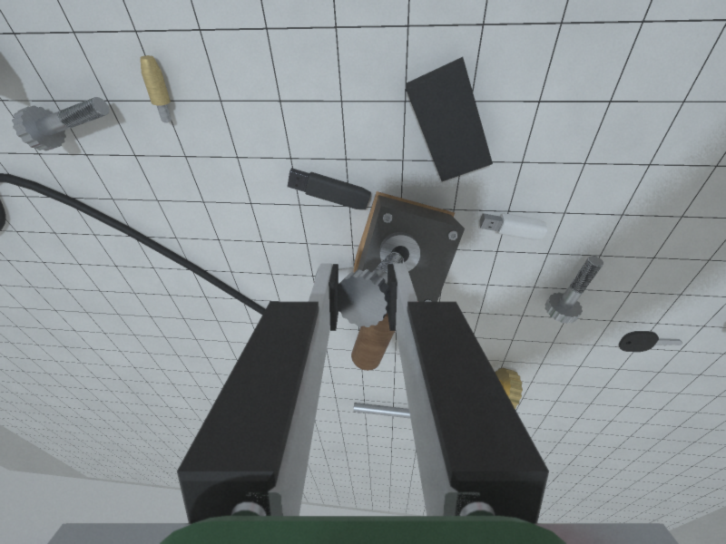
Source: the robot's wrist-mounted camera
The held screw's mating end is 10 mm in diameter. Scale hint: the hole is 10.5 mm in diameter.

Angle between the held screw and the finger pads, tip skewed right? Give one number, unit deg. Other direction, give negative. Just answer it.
21
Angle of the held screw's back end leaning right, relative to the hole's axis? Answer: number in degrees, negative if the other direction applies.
-21
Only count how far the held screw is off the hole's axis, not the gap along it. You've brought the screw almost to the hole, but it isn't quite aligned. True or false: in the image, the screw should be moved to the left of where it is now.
False
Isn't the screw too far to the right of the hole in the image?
No
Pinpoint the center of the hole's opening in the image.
[400, 254]
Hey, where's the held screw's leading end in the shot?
[395, 260]
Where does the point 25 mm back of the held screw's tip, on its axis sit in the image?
[380, 277]
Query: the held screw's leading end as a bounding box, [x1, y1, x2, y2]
[386, 252, 403, 268]
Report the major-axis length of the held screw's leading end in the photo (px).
18 px
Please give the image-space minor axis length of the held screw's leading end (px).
16 px
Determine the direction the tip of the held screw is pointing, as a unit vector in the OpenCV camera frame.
[0.36, -0.36, 0.86]
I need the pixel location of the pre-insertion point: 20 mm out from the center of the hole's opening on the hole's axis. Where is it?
[403, 266]
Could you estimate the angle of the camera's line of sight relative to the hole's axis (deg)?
19°
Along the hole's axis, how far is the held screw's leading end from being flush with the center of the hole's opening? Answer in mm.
9.5 mm
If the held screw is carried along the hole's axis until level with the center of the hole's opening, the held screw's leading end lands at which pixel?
[393, 254]
